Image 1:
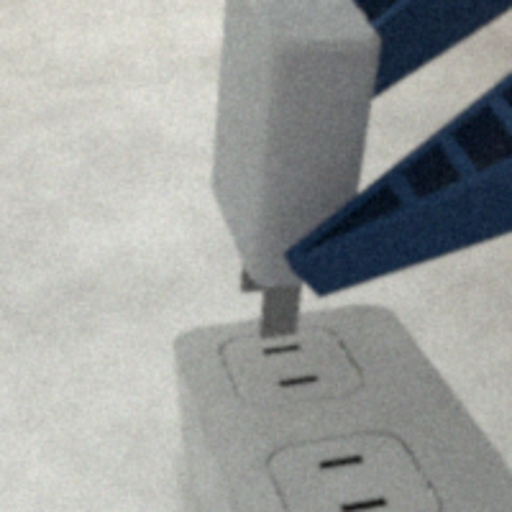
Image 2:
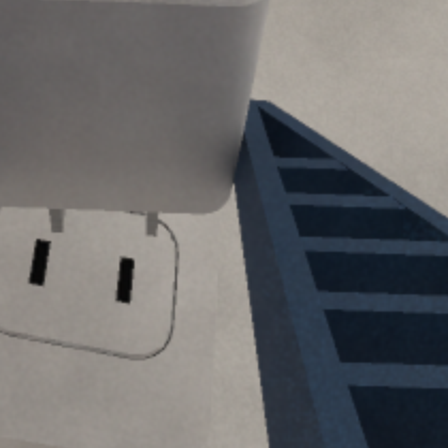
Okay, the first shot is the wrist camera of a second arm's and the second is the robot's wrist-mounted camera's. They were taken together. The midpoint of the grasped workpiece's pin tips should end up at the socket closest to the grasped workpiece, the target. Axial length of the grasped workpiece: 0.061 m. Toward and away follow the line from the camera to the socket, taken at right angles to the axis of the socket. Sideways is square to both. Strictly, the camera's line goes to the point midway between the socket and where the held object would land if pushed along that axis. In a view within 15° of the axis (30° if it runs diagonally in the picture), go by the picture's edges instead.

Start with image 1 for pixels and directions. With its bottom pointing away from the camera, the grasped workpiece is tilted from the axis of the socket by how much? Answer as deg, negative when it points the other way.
14
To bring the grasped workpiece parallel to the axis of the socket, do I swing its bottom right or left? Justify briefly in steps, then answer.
Bottom at (267, 312)
50 mm back along its center line: (294, 62)
If it were straight, that would be at (252, 34)
The difference has a component of 40.1 px right
At about 6.31 px/mm, that's 40.1 / 6.31 = 6.4 mm
Its top leans asin(6.4 / 50) = 7° that way, so its bottom points left
=> right
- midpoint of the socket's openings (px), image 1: (289, 364)
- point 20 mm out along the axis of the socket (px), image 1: (284, 263)
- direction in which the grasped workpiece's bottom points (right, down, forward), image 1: [-0.12, 0.83, 0.55]
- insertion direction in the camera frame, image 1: [0.03, 0.94, 0.34]
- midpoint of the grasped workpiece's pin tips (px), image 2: (105, 214)
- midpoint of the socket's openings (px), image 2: (82, 271)
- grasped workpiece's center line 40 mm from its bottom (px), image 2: (101, 52)
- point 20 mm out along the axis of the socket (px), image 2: (120, 207)
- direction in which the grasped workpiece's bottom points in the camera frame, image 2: [-0.04, 0.57, 0.82]
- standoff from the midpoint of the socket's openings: 11.1 mm
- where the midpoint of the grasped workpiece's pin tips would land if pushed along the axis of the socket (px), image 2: (86, 248)
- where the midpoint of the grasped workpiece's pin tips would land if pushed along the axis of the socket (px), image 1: (270, 367)
